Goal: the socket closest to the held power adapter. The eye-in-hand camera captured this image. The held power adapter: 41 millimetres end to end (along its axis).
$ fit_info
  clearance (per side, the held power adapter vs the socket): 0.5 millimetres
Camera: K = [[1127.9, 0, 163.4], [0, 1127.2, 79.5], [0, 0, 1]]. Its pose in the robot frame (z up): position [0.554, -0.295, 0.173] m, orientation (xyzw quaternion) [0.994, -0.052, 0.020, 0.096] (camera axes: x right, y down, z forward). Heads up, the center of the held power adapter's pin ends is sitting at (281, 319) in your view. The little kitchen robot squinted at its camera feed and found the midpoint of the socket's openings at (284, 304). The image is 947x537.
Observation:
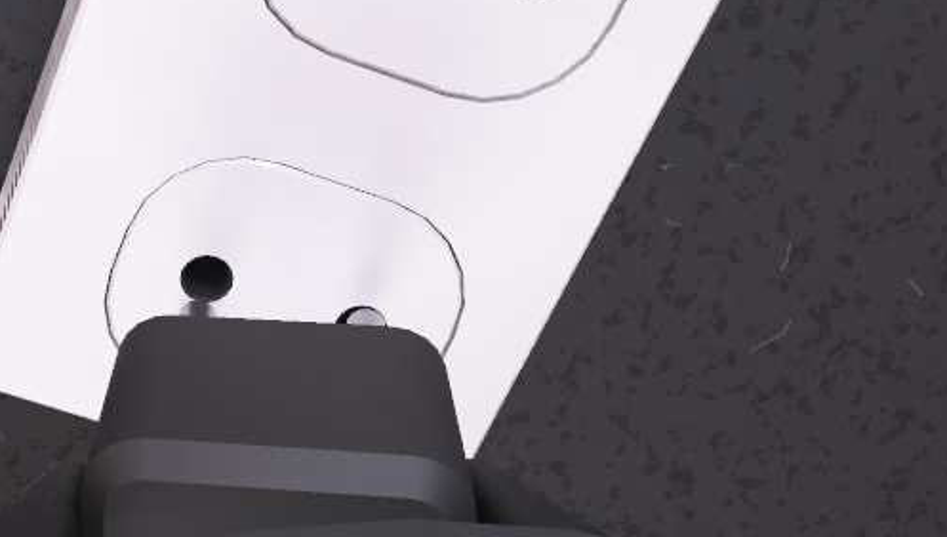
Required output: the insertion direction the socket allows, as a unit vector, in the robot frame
[0.06, 0.14, -0.99]
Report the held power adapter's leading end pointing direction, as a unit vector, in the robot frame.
[0.18, 0.12, -0.98]
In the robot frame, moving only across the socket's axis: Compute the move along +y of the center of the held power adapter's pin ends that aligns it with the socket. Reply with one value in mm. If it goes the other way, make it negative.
1.1
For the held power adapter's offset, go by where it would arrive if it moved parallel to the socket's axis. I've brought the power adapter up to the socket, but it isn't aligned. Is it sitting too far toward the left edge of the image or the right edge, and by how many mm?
The left edge, 0.7 mm
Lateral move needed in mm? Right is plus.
0.7 mm
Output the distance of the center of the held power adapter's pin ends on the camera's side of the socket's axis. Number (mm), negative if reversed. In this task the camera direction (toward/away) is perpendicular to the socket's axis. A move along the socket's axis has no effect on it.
-1.0
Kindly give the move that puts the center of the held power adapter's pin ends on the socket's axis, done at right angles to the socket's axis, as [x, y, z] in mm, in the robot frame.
[0.5, 1.1, 0.2]
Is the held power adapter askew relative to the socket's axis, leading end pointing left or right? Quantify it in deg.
6° right
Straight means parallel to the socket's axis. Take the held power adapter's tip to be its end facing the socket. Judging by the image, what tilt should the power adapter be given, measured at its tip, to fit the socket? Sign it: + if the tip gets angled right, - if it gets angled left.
-6°
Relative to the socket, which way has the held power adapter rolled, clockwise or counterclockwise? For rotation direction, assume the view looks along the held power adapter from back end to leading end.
counterclockwise
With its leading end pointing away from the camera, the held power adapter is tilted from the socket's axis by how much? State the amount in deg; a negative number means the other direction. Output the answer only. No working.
2
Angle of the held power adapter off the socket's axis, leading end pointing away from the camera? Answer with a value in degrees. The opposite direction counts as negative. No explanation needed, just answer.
2
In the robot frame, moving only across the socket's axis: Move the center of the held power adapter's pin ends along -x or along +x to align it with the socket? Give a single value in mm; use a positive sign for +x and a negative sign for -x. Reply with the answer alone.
0.5
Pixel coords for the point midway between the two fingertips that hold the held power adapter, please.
(269, 482)
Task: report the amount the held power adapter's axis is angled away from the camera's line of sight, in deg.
30
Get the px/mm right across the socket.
8.7
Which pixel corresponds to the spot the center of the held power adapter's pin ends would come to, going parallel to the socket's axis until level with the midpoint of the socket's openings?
(279, 312)
